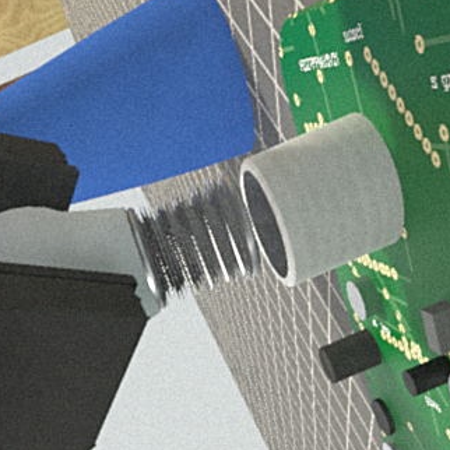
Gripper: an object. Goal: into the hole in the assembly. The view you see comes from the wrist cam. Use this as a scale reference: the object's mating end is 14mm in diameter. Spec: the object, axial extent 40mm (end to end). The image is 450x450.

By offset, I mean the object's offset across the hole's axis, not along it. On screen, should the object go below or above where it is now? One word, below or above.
below
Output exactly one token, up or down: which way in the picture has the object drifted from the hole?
up
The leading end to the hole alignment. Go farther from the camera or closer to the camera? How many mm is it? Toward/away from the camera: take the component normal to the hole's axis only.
1 mm farther
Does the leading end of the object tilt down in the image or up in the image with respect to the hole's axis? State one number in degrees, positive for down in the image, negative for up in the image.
3.2
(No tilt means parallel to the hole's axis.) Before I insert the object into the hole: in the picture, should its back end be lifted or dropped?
Dropped
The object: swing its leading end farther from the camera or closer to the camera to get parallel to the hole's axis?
farther
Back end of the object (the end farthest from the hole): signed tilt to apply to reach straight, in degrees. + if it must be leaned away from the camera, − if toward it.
-4.1°
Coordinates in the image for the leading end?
(245, 223)
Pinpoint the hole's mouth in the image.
(265, 225)
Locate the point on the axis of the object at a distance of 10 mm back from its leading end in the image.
(171, 250)
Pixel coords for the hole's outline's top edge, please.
(244, 170)
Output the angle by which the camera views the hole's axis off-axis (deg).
77.9
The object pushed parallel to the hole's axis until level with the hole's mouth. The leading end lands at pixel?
(263, 215)
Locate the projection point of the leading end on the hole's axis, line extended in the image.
(247, 233)
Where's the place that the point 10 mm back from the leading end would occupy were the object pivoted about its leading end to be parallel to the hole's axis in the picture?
(173, 254)
